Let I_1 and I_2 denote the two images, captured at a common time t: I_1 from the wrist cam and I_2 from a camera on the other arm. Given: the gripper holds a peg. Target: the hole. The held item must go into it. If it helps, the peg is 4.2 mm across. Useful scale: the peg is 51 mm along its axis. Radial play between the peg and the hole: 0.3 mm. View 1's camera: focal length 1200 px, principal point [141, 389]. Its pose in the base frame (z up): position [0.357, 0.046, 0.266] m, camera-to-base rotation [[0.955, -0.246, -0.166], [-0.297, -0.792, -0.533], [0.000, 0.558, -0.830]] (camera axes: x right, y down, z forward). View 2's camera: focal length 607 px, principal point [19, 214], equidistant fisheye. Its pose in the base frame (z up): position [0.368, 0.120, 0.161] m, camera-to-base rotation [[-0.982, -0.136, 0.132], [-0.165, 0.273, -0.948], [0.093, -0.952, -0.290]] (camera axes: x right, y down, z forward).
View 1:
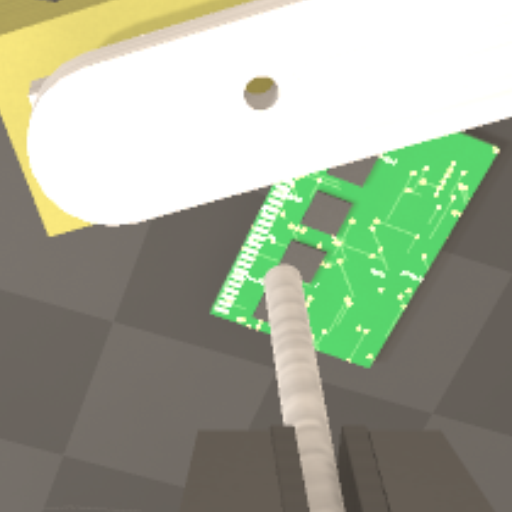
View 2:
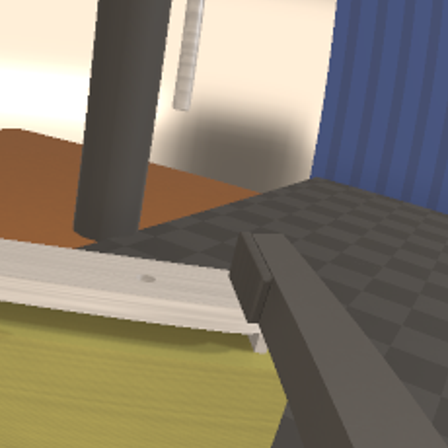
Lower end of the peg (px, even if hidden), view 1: [282, 278]
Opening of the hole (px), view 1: [261, 93]
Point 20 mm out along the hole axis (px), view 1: [275, 151]
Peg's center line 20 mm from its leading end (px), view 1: [300, 389]
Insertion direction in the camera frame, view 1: [0.00, -0.56, 0.83]
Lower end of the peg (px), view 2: [180, 110]
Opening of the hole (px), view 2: [145, 278]
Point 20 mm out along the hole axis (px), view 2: [159, 197]
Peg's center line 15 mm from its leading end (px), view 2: [189, 46]
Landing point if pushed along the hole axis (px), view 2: [155, 270]
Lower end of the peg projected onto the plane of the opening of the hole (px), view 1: [254, 141]

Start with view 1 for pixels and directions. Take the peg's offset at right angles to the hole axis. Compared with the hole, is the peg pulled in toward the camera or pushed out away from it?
Pushed out

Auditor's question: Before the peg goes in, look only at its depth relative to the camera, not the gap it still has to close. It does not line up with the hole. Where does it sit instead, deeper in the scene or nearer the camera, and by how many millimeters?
Deeper in the scene, 6.5 mm

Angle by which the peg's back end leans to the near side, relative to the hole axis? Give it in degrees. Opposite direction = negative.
-4

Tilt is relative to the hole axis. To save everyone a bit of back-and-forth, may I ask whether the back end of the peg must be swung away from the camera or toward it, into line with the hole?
Toward

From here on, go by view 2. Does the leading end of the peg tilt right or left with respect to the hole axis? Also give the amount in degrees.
Left, 1°

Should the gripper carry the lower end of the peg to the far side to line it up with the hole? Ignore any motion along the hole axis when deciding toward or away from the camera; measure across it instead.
No

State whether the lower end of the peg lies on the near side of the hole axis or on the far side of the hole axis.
Far side
